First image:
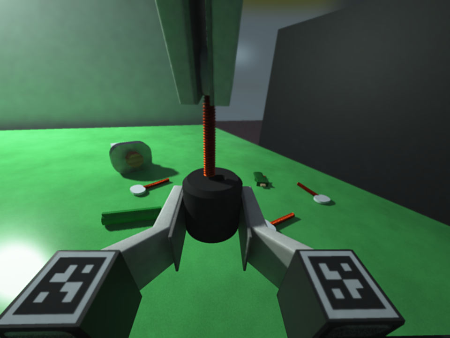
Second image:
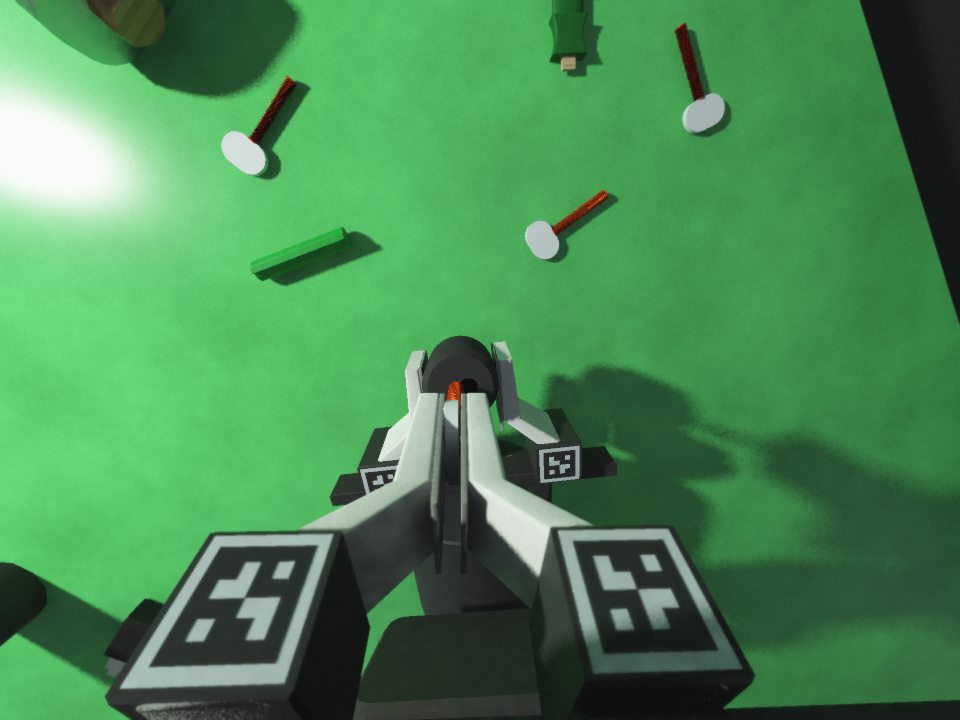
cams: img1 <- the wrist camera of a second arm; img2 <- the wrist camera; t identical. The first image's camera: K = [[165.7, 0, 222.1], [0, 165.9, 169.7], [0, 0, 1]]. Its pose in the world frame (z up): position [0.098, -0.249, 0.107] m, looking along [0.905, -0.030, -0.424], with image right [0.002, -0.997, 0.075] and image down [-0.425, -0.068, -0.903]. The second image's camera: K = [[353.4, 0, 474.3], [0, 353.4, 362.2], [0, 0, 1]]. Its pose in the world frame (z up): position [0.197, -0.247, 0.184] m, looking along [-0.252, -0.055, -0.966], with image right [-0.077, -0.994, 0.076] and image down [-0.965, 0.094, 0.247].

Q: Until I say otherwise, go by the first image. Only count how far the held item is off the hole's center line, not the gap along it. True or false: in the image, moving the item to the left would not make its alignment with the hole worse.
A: False

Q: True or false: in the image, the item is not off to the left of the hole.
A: False

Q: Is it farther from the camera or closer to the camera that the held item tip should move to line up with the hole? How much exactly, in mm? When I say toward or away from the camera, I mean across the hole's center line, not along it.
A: Closer, 0.5 mm

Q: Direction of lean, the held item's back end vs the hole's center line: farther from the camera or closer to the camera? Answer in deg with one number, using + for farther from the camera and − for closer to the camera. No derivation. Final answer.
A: 0

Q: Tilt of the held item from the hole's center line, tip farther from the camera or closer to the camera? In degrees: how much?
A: 0 degrees
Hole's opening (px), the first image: [219, 177]
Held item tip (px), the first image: [209, 174]
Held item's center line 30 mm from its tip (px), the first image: [209, 97]
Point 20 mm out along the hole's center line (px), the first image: [220, 130]
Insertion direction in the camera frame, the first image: [-0.03, 0.91, 0.42]
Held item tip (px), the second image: [456, 388]
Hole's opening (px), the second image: [468, 387]
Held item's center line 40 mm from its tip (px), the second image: [452, 448]
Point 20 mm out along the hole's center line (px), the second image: [470, 410]
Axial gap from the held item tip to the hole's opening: 1.2 mm
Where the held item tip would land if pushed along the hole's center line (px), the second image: [456, 387]
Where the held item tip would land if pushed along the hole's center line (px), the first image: [209, 177]
